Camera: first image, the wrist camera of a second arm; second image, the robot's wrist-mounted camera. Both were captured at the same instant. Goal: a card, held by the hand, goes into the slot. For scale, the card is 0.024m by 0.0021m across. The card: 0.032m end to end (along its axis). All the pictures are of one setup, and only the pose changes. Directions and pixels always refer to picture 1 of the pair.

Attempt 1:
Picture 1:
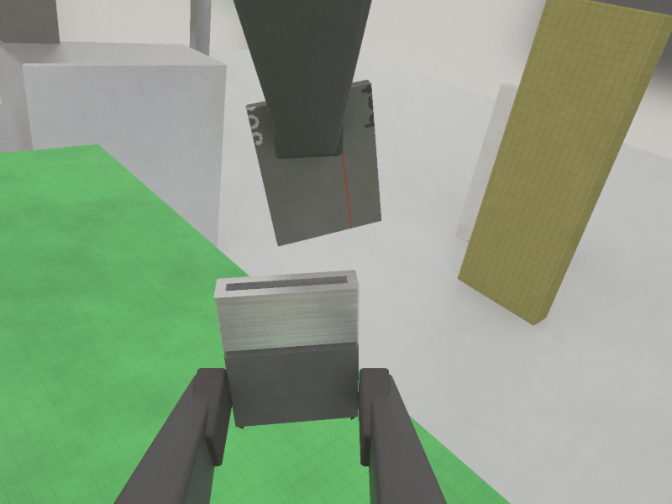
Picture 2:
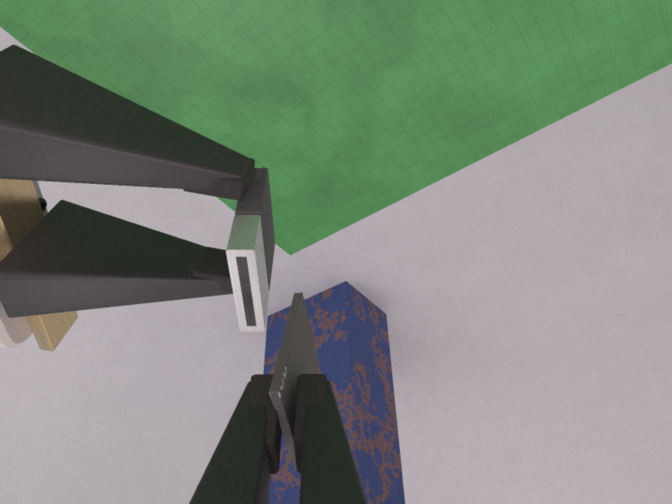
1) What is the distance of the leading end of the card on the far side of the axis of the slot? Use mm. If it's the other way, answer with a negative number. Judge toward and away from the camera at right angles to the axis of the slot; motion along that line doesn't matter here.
15

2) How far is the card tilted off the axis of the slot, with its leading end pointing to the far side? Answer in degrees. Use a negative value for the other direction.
6

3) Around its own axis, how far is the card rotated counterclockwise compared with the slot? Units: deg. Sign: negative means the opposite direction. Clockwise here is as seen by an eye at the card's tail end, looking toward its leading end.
9

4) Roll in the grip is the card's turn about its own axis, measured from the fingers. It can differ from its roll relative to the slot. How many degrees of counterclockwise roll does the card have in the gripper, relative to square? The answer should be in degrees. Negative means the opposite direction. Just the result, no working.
9

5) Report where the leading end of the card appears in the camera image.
(329, 231)

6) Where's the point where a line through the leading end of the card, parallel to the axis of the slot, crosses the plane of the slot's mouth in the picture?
(329, 243)

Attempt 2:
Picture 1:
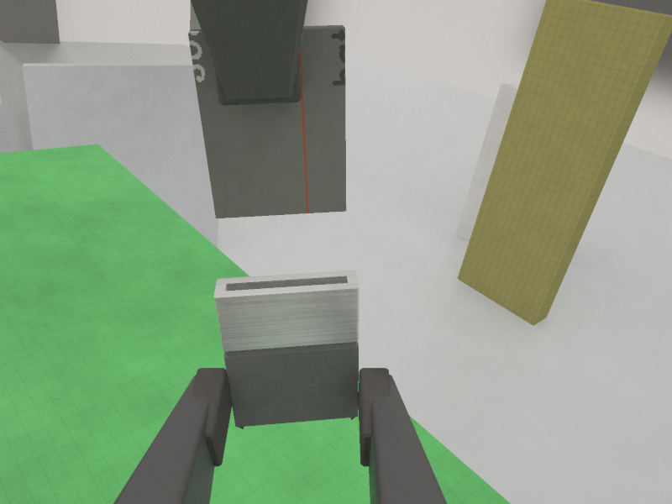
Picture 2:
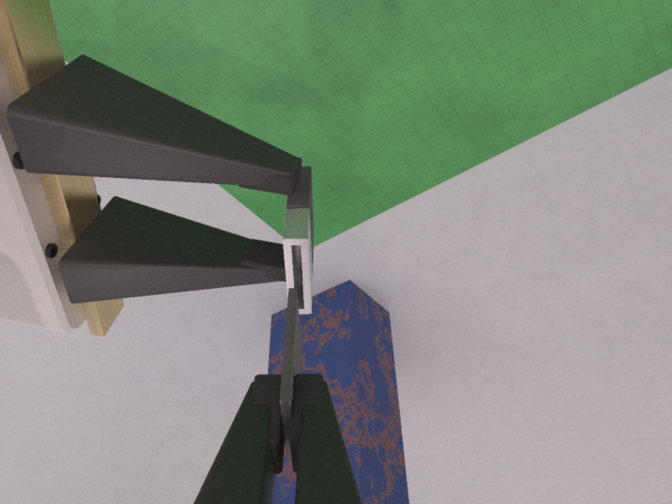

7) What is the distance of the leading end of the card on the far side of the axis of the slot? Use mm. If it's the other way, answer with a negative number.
0

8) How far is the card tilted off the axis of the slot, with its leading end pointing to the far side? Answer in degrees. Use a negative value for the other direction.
0

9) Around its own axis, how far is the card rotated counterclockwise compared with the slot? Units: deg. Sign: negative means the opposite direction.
0

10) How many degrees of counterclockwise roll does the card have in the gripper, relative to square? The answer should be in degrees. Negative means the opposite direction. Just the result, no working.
0

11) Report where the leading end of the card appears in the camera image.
(281, 212)

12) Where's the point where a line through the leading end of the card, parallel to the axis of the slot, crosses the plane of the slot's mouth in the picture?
(287, 283)

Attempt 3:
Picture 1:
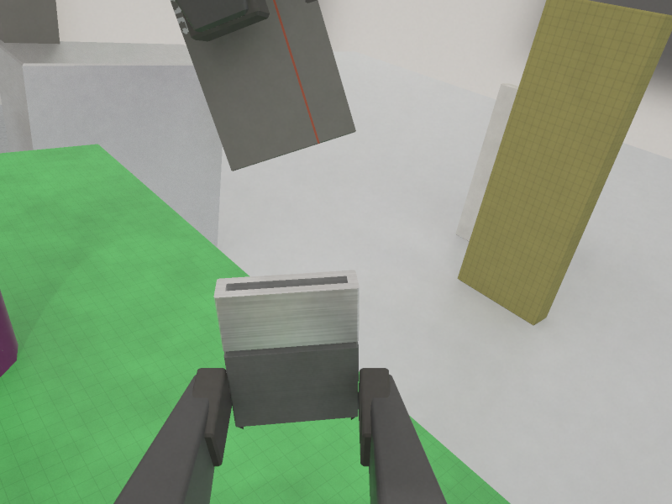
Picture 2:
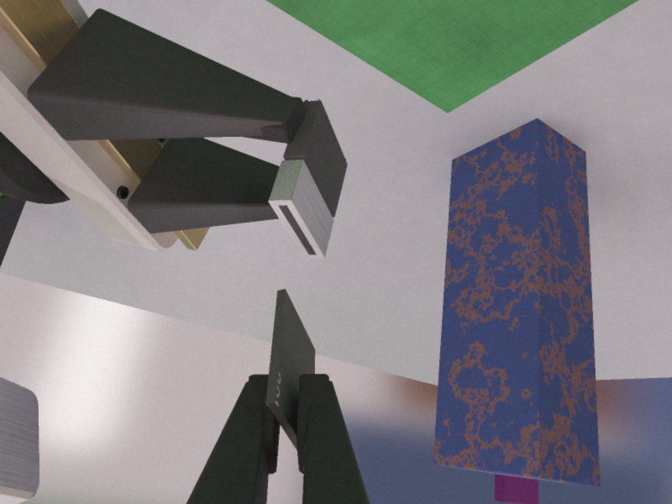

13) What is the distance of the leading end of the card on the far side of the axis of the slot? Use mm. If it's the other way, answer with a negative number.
5

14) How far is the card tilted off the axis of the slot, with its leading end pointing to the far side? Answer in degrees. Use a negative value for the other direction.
-17

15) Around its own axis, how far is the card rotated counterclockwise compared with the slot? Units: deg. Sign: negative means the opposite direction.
1

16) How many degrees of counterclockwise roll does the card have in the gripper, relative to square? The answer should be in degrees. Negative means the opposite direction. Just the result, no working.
16

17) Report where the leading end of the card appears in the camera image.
(294, 151)

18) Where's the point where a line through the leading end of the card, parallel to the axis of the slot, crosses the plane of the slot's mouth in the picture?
(301, 268)

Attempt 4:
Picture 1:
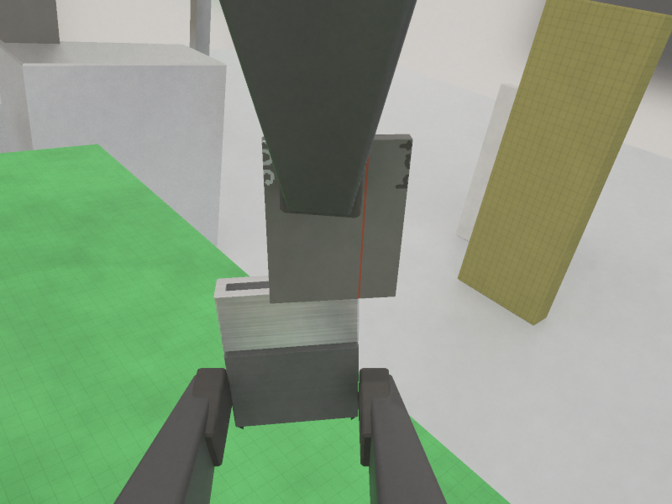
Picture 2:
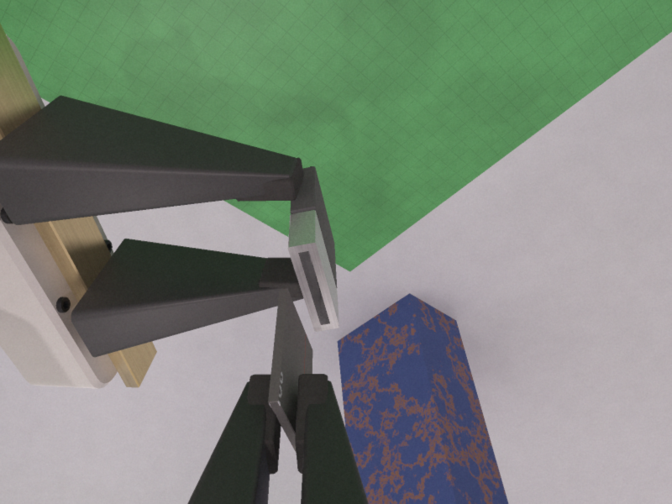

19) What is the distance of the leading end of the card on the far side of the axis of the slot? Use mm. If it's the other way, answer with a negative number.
-7

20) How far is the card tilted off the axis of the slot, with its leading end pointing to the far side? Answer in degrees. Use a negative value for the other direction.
2

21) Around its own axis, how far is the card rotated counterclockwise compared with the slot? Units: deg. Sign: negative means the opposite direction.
2

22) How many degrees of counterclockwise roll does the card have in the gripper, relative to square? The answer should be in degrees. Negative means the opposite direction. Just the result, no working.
13

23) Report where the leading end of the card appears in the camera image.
(332, 297)

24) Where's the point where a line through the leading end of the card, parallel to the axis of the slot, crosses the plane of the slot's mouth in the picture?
(333, 300)

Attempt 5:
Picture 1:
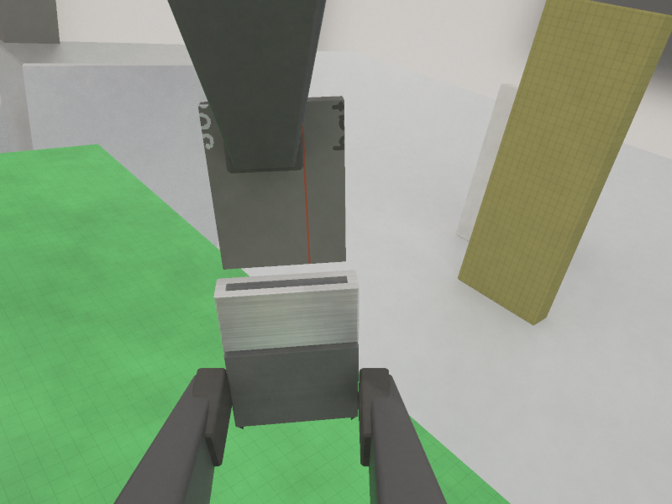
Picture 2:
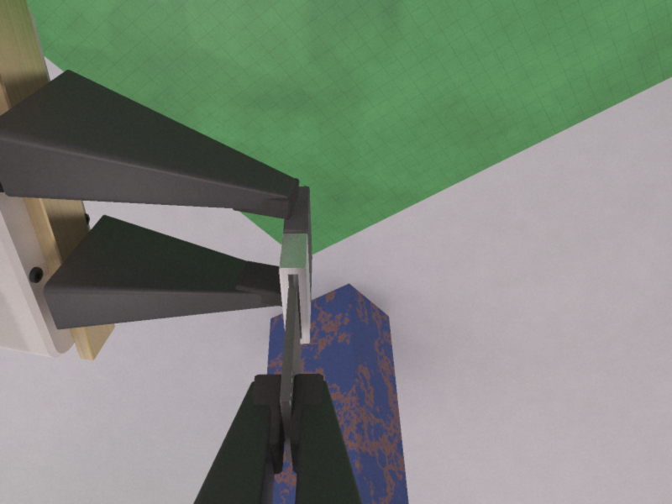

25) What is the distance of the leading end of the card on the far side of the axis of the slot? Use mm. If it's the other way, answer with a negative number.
0

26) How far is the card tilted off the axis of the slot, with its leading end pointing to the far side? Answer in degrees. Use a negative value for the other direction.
0

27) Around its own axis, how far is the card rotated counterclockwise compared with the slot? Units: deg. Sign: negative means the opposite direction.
0

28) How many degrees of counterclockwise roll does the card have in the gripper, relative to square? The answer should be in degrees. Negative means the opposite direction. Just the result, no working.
0

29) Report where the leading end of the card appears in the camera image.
(284, 263)

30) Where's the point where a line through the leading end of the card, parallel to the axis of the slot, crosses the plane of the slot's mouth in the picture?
(286, 283)

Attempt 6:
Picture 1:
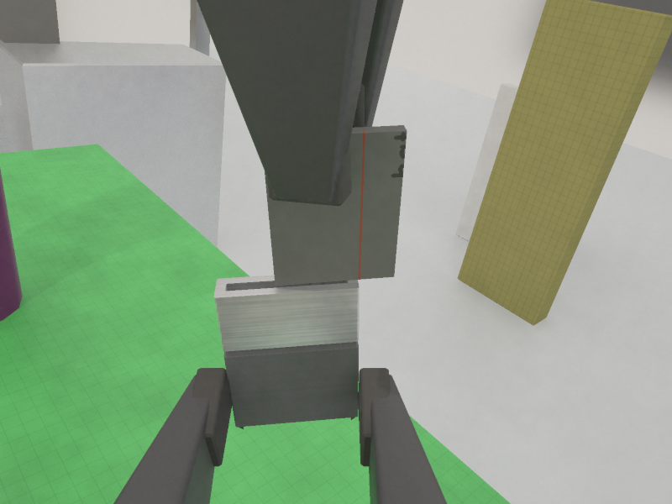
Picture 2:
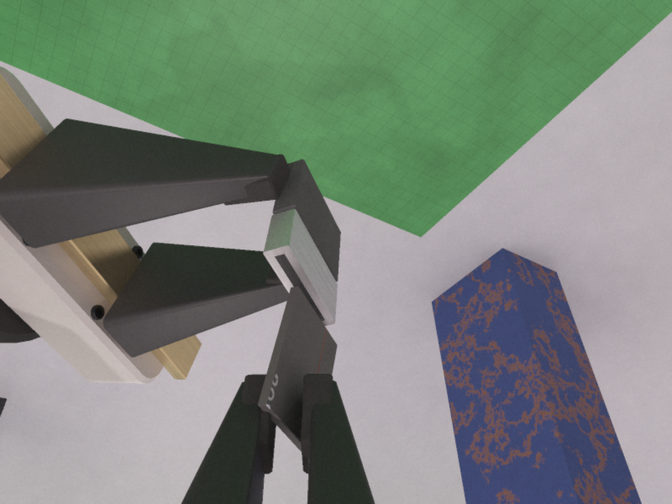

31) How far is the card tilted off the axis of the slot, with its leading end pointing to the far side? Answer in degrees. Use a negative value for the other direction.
6

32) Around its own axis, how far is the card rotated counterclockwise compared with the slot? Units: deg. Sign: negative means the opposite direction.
1

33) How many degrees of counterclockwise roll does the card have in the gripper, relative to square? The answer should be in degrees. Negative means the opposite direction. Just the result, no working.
23

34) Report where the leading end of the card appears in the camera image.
(334, 278)

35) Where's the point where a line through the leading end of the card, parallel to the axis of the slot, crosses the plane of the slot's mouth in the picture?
(334, 281)
